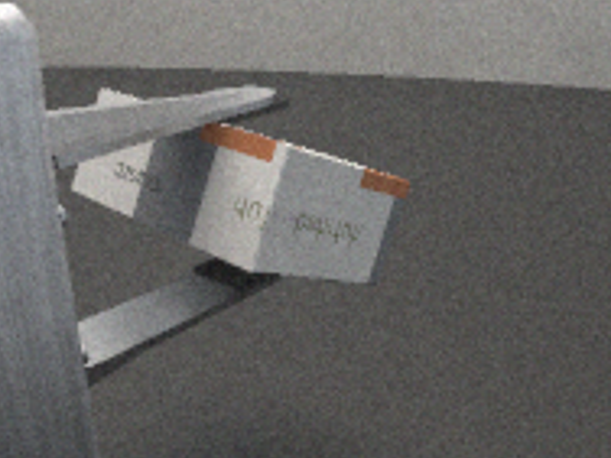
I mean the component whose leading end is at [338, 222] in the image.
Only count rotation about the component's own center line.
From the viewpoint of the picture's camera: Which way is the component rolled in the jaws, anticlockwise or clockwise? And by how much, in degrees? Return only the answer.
clockwise, 24.4 degrees
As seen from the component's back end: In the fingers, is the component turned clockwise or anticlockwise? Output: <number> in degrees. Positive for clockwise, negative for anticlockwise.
-24.4
